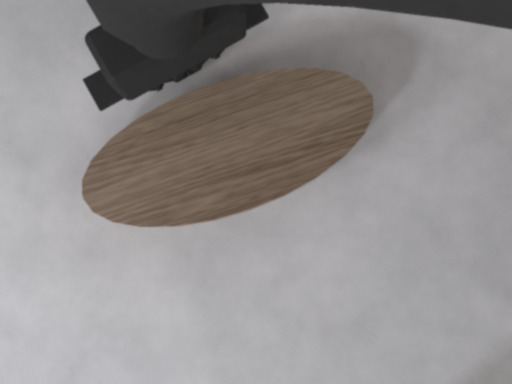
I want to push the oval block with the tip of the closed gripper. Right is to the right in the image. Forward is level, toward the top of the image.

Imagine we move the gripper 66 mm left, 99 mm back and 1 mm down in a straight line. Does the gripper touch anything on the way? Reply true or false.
true
